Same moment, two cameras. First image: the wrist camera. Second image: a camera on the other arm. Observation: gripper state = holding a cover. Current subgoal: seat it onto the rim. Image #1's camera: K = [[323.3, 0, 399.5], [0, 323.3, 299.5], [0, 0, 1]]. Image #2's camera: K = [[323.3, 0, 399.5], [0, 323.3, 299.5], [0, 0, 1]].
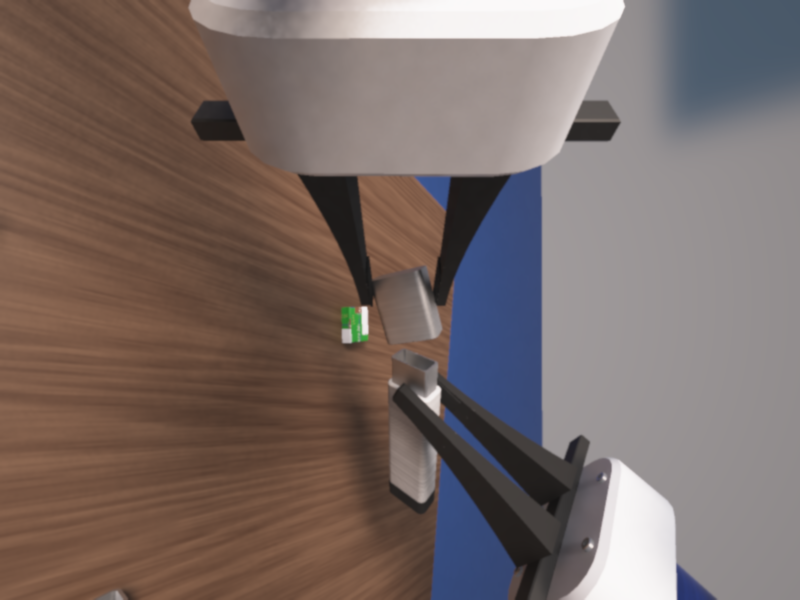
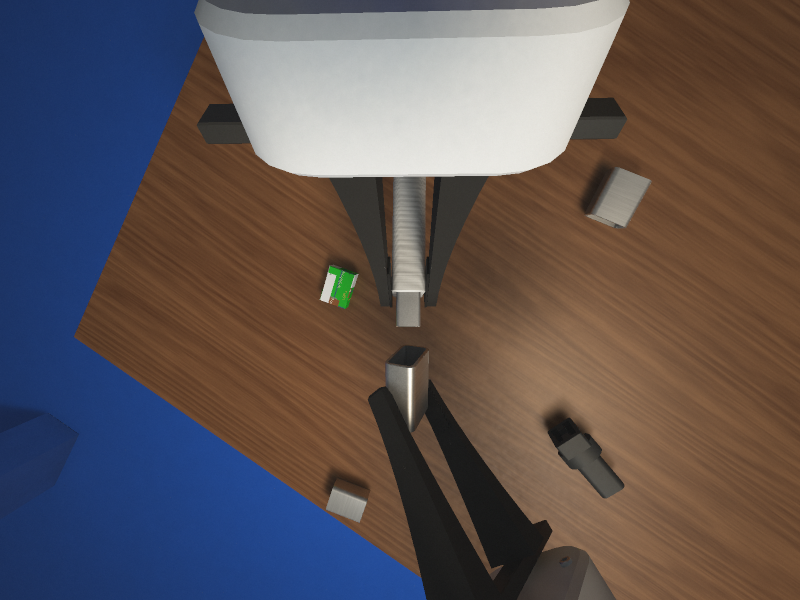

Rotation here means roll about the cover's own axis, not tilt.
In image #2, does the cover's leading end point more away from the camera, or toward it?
Toward

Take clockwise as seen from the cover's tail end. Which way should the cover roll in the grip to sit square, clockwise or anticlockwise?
Anticlockwise

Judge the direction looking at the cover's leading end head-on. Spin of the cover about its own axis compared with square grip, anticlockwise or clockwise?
Anticlockwise

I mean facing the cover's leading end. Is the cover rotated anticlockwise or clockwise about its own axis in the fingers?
Anticlockwise

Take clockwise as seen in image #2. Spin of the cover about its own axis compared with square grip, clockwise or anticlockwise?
Anticlockwise
